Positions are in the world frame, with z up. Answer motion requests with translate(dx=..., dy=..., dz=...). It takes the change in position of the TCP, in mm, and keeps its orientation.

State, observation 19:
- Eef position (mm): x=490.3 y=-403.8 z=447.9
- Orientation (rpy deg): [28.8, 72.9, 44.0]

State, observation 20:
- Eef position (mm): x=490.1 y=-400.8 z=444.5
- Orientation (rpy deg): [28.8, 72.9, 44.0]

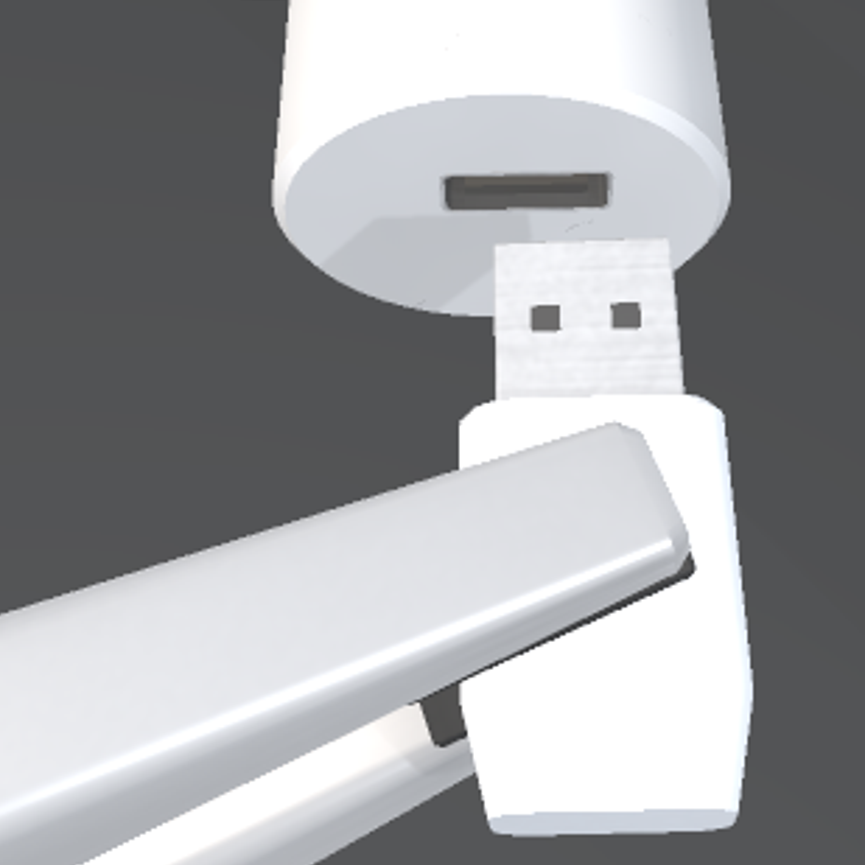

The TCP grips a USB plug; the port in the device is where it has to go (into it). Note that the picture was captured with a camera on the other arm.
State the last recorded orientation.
[28.8, 72.9, 44.0]
